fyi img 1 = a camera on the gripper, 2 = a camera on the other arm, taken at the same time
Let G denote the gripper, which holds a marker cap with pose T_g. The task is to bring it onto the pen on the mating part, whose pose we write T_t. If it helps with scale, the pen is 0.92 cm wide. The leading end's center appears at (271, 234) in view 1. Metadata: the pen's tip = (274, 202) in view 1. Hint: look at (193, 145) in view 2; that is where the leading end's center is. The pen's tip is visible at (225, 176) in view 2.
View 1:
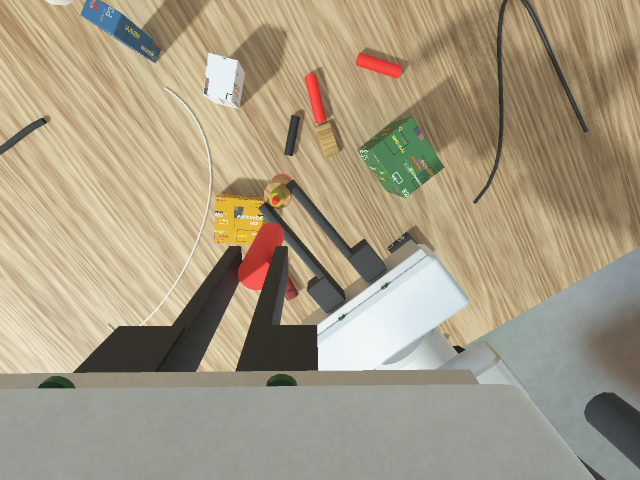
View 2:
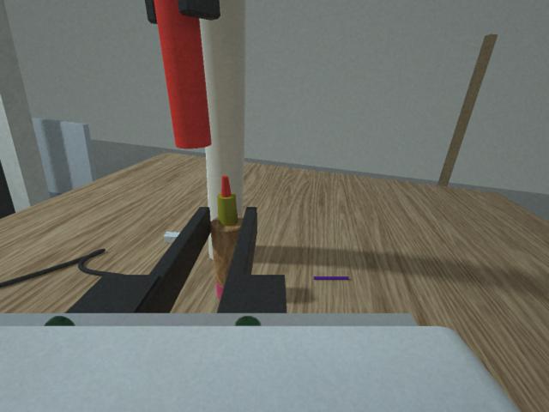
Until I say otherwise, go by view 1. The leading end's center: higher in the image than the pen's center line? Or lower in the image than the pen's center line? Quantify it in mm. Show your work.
Leading end at (271, 234), pen at (274, 202)
Gap along the axis ≈ 15.9 mm
Pushed straight on, it lands at (274, 226)
Its miss has a component of 23.7 px down in the image
Scale that way ≈ 1.72 px/mm
Offset = 23.7 / 1.72 = 13.8 mm
So: Lower, 13.8 mm
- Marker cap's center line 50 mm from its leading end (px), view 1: (256, 273)
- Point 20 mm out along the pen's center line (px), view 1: (271, 211)
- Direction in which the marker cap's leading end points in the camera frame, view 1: [-0.02, -0.31, 0.95]
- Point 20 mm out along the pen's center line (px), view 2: (221, 130)
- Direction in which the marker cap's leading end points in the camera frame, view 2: [0.01, 0.92, 0.39]
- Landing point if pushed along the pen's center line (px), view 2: (198, 184)
